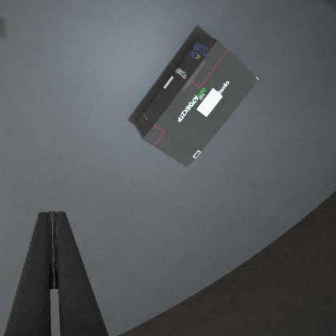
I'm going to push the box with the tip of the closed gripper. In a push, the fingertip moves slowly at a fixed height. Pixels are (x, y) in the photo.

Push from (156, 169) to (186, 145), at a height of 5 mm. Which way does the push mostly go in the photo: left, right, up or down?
right

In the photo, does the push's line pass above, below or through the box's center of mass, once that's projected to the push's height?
Below it

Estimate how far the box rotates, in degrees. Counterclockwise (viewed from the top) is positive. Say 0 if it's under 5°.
14
